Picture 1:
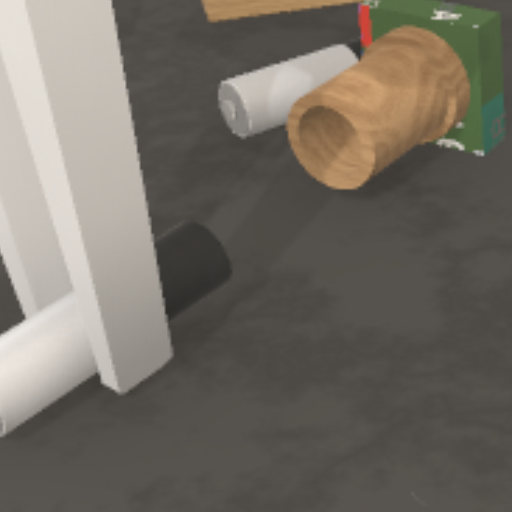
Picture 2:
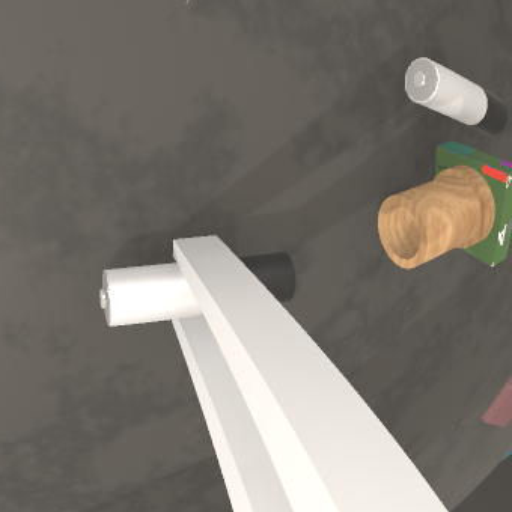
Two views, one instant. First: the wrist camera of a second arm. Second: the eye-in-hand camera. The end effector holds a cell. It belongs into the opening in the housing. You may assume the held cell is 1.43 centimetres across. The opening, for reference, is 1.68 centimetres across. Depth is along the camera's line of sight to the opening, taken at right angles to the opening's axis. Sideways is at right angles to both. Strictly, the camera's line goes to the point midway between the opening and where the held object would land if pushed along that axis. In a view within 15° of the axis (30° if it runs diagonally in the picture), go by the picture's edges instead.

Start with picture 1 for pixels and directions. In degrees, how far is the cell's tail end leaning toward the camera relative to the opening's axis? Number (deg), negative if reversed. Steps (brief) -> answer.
If it were straight, the cell would be seen about 53° from end-on
It's seen about 62° from end-on
Its tail end leans 62 - 53 = 9° away from the camera, so its tip points toward the camera
Final answer: -9
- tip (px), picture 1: (206, 252)
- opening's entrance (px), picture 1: (330, 142)
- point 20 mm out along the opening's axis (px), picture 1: (270, 182)
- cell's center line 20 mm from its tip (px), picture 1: (121, 307)
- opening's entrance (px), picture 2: (401, 232)
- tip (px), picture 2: (284, 276)
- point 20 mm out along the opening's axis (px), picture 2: (354, 250)
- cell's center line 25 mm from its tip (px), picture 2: (200, 287)
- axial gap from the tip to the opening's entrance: 42.8 mm
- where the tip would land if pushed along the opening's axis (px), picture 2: (393, 235)
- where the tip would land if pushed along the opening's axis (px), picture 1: (340, 157)
